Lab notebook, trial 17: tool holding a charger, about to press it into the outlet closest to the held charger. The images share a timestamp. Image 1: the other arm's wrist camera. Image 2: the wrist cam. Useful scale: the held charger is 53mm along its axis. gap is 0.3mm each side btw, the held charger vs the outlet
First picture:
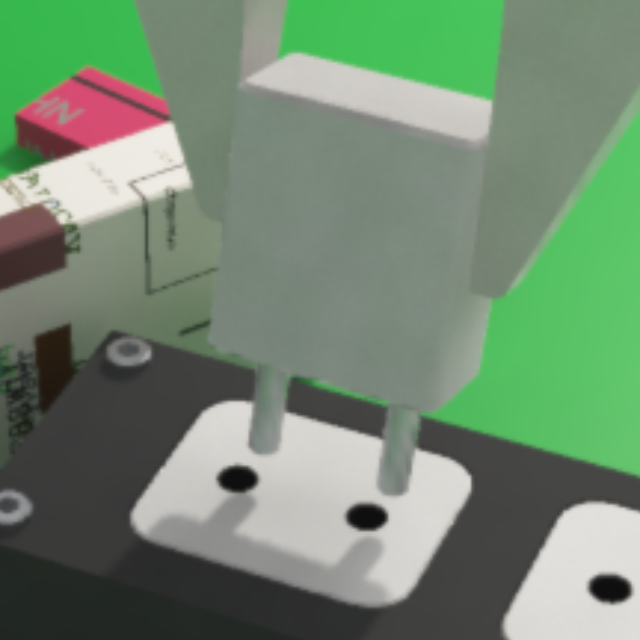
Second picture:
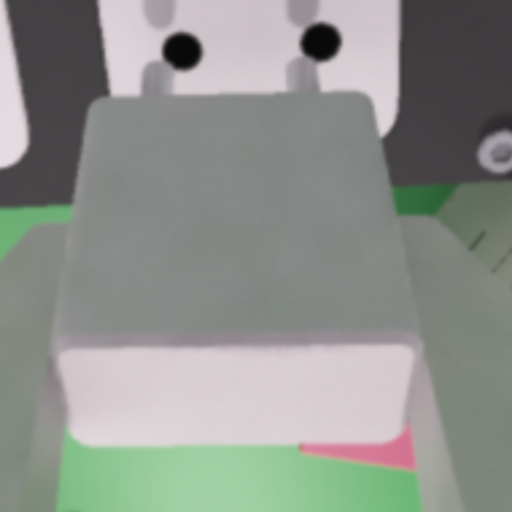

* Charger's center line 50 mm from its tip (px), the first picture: [378, 114]
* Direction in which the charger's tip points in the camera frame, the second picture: [0.01, -0.69, 0.73]
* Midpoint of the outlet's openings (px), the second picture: [251, 47]
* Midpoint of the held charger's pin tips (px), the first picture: [326, 470]
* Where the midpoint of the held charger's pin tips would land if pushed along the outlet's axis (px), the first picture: [325, 498]
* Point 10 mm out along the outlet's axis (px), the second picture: [252, 72]
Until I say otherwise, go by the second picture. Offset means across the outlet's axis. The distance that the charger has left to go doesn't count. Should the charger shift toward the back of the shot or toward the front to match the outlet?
Toward the front
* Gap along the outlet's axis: 5 mm
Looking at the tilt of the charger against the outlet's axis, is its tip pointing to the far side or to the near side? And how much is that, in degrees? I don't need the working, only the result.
Near side, 15°
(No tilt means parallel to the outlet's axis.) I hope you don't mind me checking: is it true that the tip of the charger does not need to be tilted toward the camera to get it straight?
Yes
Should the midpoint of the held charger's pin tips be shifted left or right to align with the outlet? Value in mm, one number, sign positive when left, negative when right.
-3
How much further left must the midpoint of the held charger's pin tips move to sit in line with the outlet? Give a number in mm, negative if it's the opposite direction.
-3
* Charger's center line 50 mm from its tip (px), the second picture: [235, 375]
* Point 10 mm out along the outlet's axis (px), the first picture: [303, 441]
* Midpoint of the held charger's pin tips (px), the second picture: [229, 69]
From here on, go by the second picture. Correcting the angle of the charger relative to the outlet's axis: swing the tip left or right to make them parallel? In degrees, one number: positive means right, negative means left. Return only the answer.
0
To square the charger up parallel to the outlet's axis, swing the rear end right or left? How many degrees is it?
0°
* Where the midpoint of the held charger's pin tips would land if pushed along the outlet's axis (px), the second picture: [229, 57]
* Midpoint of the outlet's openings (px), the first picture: [301, 497]
